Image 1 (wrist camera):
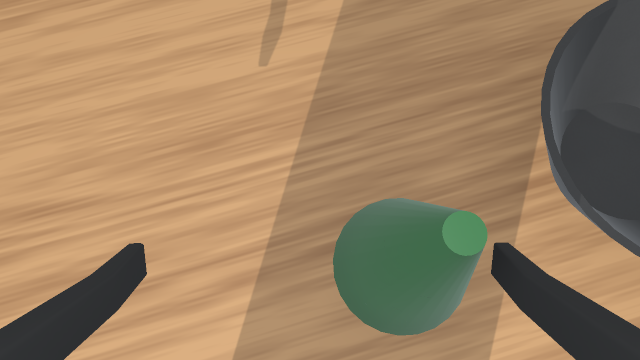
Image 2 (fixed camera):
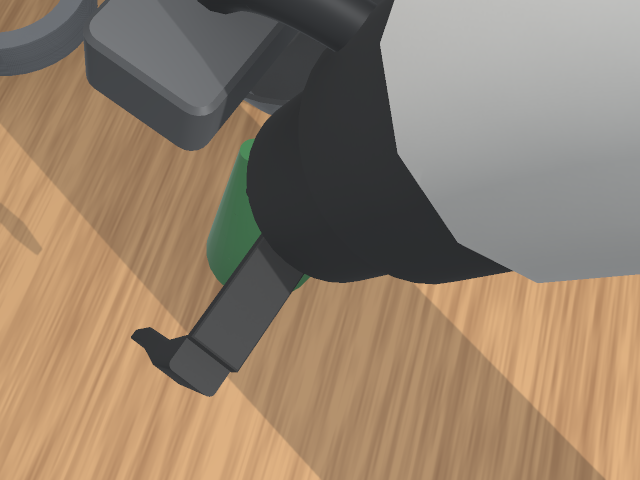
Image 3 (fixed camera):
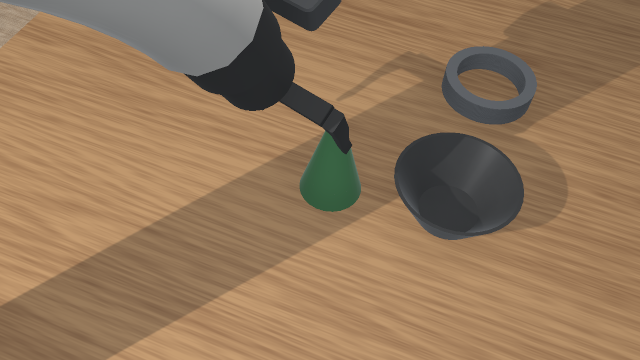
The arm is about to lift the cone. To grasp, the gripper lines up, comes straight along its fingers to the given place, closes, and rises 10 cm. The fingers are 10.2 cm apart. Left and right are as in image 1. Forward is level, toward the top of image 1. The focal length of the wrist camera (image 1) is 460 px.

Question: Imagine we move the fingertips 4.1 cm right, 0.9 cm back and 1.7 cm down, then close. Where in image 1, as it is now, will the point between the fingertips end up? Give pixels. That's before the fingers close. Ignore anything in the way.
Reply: (444, 292)

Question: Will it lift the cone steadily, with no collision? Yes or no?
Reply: No
